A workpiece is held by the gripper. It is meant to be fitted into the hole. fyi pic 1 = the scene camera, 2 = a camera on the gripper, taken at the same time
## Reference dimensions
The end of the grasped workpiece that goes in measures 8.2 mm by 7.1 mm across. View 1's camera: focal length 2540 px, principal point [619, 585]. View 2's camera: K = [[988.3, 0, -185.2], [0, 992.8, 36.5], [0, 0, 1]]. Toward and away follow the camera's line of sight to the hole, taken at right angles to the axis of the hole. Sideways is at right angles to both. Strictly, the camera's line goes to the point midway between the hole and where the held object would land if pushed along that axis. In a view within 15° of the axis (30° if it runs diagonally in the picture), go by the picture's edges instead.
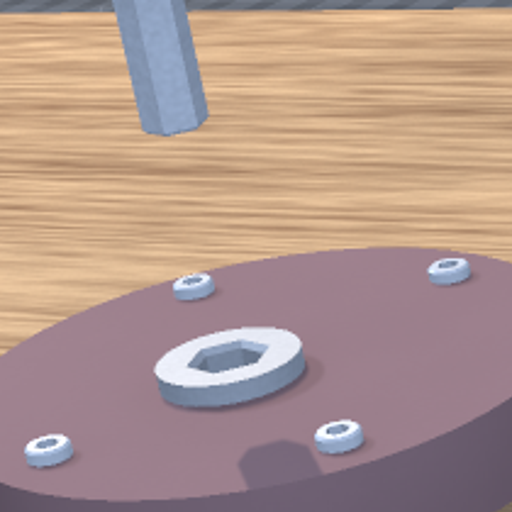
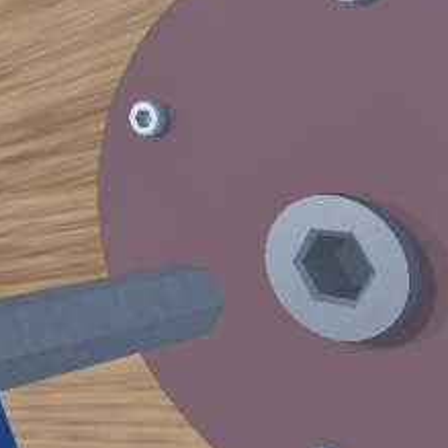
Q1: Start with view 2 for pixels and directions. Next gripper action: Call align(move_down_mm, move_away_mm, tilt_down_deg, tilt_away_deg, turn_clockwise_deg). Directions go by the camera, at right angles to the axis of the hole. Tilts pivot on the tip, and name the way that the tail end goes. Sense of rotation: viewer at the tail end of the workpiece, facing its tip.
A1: align(0.3, -0.2, 0, 0, 0)
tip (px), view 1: [176, 127]
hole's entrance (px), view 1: [228, 356]
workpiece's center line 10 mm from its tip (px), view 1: [158, 46]
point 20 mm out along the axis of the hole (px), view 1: [194, 205]
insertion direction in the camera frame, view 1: [0.14, 0.88, 0.46]
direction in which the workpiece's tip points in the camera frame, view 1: [0.14, 0.88, 0.46]
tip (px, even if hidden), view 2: [195, 296]
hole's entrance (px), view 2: [333, 267]
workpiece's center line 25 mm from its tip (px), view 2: [44, 332]
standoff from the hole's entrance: 29.8 mm
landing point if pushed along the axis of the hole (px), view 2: [330, 265]
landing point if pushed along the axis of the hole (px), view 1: [227, 355]
